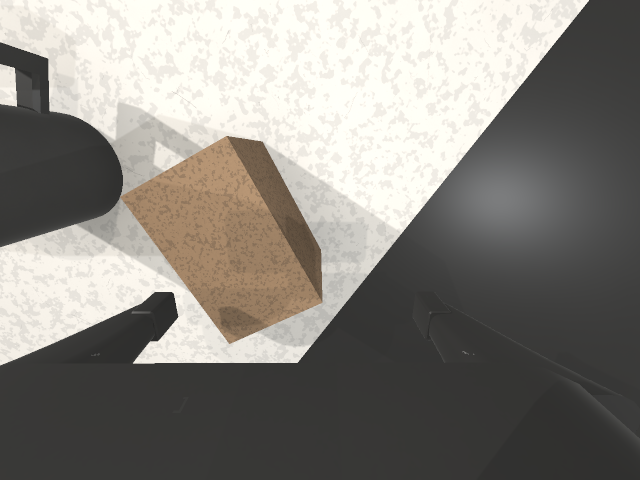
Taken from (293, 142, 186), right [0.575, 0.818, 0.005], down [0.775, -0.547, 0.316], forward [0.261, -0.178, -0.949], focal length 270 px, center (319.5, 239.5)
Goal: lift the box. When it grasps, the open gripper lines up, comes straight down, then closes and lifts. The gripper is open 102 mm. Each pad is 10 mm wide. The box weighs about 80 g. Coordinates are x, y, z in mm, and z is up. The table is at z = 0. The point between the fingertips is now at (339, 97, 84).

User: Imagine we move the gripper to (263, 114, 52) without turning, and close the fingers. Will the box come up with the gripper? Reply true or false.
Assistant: false

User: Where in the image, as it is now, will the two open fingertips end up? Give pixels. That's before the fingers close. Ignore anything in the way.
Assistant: (120, 129) and (342, 130)

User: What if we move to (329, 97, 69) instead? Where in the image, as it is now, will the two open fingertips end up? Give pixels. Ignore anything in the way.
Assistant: (177, 273) and (392, 272)

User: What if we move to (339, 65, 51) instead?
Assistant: (164, 302) and (344, 301)

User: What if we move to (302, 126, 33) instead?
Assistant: (211, 181) and (395, 181)

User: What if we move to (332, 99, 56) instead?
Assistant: (196, 264) and (391, 264)
